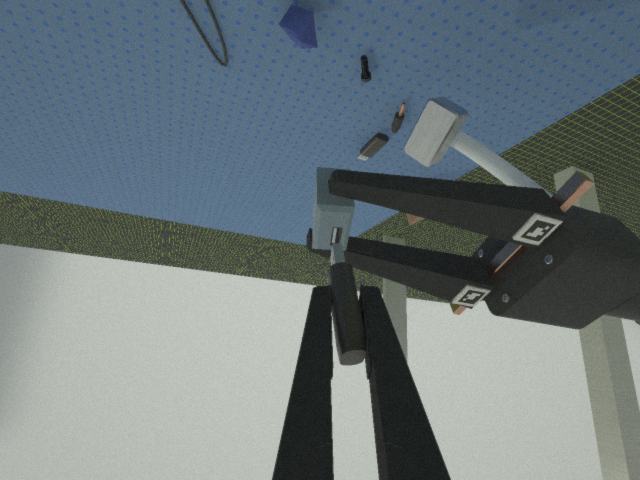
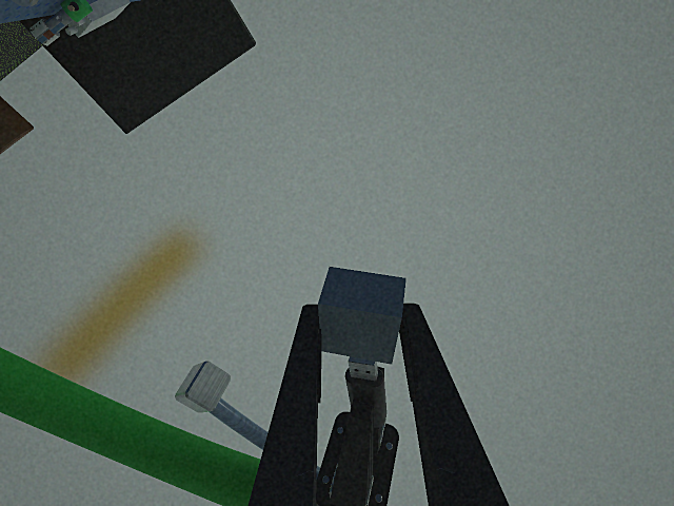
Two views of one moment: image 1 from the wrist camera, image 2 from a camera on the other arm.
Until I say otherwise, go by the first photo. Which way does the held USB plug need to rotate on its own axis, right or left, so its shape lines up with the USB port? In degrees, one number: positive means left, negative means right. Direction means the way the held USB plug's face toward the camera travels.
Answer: -3
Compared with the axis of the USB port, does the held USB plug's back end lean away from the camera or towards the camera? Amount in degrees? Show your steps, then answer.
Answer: If it were straight, the held USB plug would be seen about 45° from end-on
It's seen about 54° from end-on
Its back end leans 54 - 45 = 9° away from the camera, so its tip points towards the camera
So: Away, 9°
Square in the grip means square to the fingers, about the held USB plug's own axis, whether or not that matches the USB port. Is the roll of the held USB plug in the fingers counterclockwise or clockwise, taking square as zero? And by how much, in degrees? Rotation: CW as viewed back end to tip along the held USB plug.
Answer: Clockwise, 3°
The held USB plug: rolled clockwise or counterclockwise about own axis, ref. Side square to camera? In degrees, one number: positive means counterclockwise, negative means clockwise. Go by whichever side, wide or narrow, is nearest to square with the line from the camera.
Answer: -11
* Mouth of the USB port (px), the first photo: [336, 236]
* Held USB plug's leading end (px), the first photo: [336, 251]
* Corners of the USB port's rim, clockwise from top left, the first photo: [332, 226], [342, 227], [339, 246], [329, 245]
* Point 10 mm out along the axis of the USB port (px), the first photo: [336, 251]
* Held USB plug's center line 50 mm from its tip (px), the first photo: [352, 357]
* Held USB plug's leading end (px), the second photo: [362, 359]
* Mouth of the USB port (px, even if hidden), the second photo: [366, 347]
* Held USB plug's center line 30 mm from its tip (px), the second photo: [367, 396]
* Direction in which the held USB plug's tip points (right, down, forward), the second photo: [-0.12, -0.77, -0.62]
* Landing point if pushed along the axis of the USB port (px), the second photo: [363, 345]
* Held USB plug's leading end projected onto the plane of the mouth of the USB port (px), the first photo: [335, 234]
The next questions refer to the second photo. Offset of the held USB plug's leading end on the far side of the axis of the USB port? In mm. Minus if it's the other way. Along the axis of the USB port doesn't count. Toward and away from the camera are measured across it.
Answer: 0.8
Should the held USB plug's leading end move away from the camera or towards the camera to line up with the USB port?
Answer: Towards
